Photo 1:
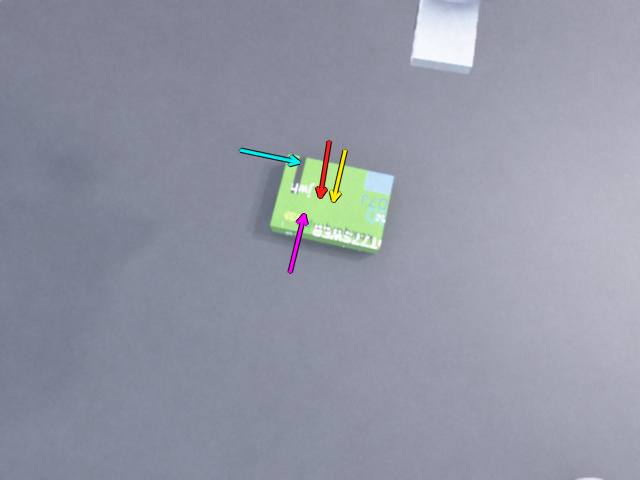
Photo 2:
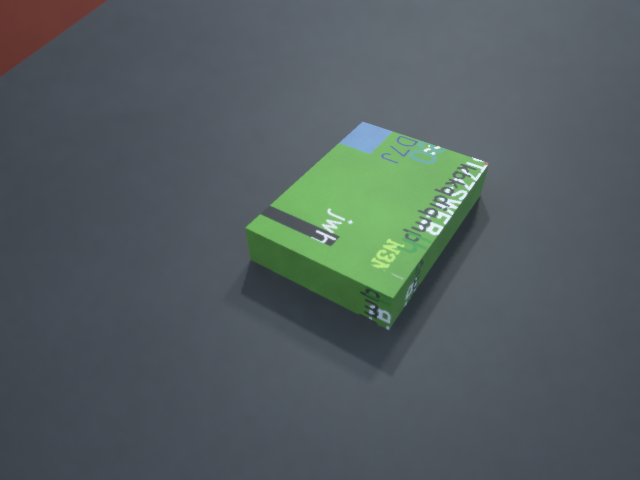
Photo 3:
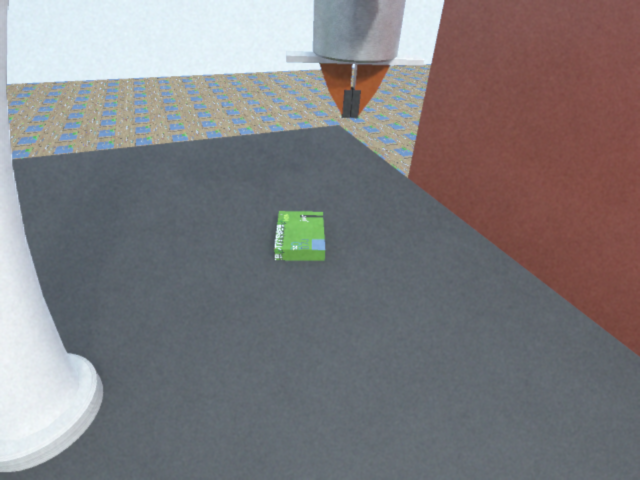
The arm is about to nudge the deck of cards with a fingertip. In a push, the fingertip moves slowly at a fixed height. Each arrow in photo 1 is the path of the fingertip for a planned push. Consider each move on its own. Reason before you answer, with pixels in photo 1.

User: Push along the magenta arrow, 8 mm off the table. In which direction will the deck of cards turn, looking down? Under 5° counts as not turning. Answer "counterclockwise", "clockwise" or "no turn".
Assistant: Center of mass: (332, 203)
Path: (290, 271) to (304, 215)
Looking along the push, its line passes 21 mm left of the center of mass.
Pushing on the left turns it clockwise.
Answer: clockwise

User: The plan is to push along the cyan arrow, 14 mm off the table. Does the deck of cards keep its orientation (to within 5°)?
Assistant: Center of mass: (332, 203)
Path: (241, 150) to (298, 162)
Looking along the push, its line passes 29 mm left of the center of mass.
Pushing on the left turns it clockwise.
Answer: No
